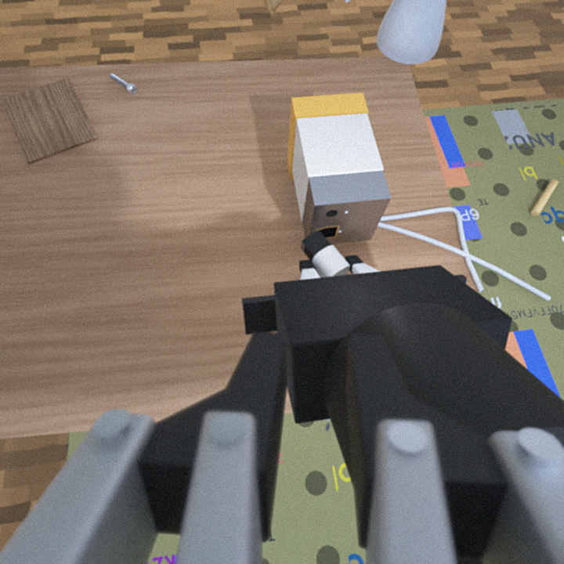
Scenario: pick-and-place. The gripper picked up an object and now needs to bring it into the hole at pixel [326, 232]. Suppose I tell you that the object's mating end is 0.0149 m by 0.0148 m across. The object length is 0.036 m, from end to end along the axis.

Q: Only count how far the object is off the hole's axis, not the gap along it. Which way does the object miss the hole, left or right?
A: left

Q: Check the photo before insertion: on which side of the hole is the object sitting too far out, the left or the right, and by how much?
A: The left, 14 mm

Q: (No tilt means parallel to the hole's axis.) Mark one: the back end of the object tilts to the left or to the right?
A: right

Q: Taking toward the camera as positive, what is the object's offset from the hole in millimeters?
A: 14 mm
